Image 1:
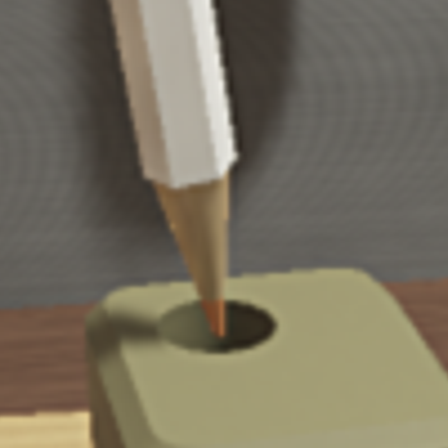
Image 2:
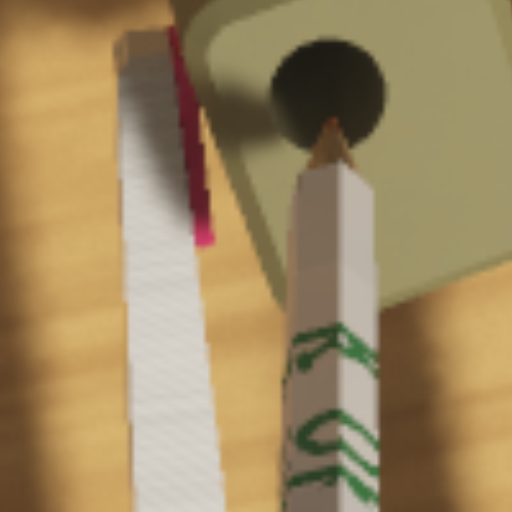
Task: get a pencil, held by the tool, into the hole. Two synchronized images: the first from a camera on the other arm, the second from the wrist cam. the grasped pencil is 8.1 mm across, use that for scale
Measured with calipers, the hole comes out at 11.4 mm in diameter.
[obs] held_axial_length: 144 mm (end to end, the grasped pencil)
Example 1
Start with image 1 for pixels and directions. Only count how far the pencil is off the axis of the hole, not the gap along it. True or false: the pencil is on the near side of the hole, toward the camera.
True
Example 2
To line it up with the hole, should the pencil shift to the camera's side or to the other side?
the other side
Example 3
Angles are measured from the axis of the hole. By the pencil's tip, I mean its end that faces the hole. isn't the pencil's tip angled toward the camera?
no
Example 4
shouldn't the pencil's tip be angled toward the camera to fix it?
yes
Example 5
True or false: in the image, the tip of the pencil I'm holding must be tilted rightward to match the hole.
False
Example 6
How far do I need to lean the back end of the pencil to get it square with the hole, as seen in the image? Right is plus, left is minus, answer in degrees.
8.1°
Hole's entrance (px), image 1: (216, 325)
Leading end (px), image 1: (218, 334)
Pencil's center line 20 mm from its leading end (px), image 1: (184, 134)
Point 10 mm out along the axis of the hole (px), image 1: (215, 226)
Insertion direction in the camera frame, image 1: [-0.02, 0.83, 0.55]
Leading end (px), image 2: (331, 121)
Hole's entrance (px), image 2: (327, 97)
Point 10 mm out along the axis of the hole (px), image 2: (341, 135)
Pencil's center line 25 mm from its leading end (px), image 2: (330, 241)
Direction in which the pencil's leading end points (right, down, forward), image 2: [-0.01, -0.61, 0.79]
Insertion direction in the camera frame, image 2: [-0.14, -0.55, 0.83]
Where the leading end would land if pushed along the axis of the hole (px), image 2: (331, 120)
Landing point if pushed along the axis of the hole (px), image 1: (218, 336)
